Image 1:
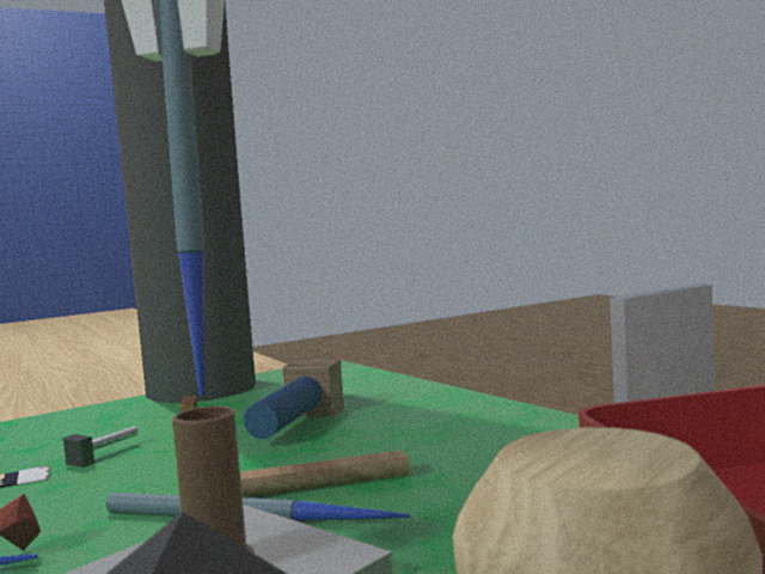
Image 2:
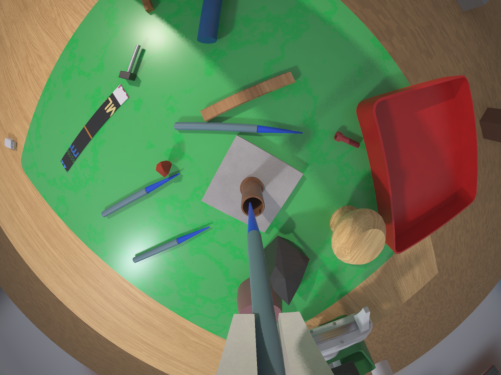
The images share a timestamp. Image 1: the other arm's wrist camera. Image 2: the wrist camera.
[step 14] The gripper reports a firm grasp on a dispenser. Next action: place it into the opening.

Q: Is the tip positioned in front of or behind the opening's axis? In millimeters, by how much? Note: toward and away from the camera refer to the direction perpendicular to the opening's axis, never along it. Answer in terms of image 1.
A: behind, 5 mm

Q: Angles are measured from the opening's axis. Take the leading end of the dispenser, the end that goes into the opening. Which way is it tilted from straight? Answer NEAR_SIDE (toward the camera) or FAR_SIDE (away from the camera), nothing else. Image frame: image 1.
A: FAR_SIDE

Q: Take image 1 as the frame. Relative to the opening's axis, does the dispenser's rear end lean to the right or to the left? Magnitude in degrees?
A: right, 1°

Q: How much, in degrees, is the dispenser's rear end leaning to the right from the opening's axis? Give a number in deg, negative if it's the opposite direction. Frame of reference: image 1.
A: 1
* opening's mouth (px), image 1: [203, 413]
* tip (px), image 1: [202, 395]
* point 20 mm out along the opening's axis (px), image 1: [196, 343]
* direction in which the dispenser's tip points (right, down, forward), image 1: [0.04, 0.99, 0.14]
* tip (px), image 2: [250, 203]
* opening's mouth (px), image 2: [252, 206]
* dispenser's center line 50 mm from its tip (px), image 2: [255, 245]
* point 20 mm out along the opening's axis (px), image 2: [253, 219]
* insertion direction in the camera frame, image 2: [-0.02, -0.32, 0.95]
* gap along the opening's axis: 4 mm
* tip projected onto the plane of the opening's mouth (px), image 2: [249, 201]
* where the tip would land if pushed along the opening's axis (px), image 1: [203, 409]

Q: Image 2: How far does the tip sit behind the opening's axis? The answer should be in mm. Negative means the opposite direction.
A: -5
